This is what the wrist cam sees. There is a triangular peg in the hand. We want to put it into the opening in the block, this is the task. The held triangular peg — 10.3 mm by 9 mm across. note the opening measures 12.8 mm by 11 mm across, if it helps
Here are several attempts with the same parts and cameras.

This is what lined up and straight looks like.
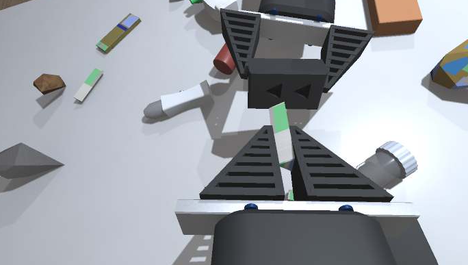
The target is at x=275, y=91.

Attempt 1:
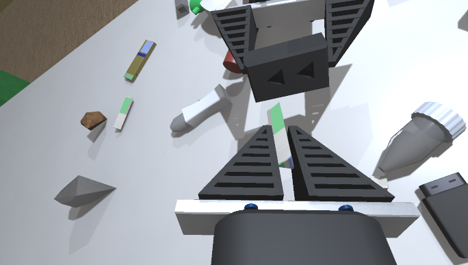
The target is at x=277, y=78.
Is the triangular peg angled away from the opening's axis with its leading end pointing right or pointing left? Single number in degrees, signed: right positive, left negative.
-2

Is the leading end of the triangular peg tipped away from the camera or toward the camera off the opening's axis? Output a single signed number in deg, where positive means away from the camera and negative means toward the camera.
2

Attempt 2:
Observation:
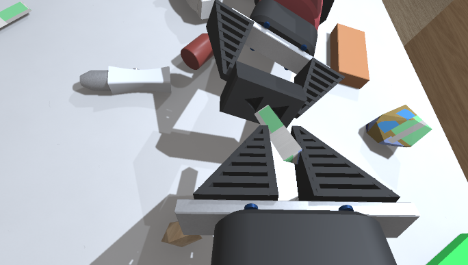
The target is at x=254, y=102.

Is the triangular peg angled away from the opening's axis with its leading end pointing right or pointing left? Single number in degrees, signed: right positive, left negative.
-14

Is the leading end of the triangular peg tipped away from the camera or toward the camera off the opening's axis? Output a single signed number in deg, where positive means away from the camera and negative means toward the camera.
4

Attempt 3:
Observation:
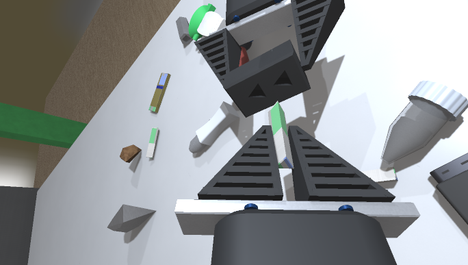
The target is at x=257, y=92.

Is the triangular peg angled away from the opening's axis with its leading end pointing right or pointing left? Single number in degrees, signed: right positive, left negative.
0

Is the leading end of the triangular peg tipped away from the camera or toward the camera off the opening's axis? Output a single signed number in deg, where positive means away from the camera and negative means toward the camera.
1
